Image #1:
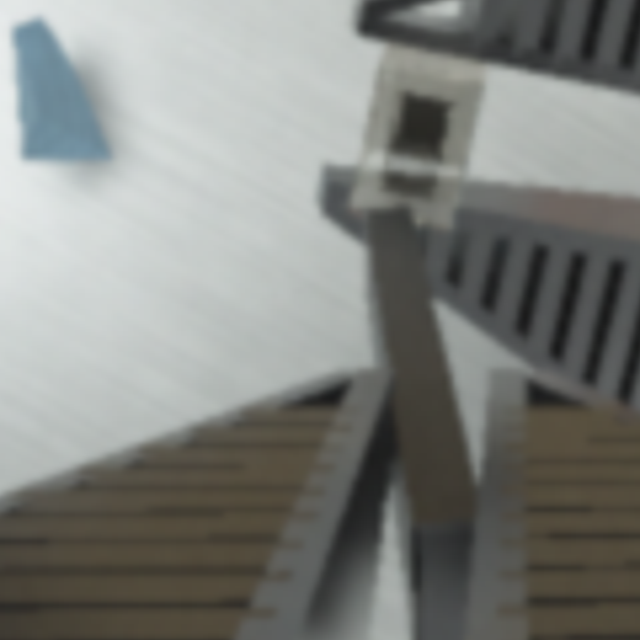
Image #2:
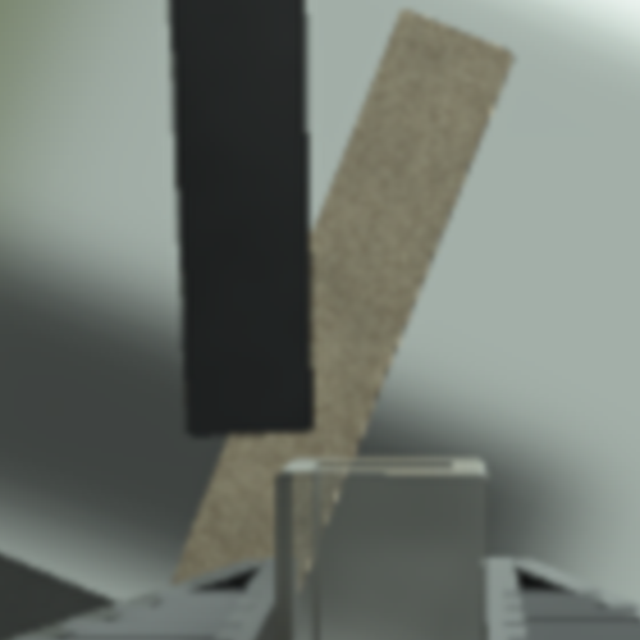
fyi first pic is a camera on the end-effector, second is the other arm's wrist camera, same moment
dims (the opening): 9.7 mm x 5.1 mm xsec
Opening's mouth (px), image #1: [416, 146]
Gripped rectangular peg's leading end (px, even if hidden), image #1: [388, 251]
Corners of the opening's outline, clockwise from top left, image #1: [399, 90], [455, 102], [433, 202], [378, 190]
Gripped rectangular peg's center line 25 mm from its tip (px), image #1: [407, 359]
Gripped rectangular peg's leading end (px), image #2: [249, 430]
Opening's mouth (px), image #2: [384, 465]
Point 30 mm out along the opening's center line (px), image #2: [384, 35]
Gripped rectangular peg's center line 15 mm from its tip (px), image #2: [243, 217]
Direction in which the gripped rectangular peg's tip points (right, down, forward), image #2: [-0.02, 0.97, 0.23]
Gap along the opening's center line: 2 mm
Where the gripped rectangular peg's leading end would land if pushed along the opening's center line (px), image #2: [249, 463]
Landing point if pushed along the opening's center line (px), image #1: [390, 243]
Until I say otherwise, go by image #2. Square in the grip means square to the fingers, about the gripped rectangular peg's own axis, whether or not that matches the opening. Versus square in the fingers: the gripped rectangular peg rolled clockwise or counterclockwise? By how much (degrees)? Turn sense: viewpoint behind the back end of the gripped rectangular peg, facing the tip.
0 degrees
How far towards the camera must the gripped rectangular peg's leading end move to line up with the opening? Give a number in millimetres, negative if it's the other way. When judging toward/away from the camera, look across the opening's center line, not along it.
2
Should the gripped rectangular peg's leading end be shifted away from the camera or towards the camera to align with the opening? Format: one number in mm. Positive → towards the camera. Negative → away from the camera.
2
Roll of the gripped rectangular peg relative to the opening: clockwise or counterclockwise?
Counterclockwise
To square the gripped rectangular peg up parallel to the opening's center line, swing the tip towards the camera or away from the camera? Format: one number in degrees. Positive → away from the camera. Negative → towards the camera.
-8
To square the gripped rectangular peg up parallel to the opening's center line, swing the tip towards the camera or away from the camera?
Towards
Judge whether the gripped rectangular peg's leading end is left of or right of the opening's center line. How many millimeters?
10 mm left
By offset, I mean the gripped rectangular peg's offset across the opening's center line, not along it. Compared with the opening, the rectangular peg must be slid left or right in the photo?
Right
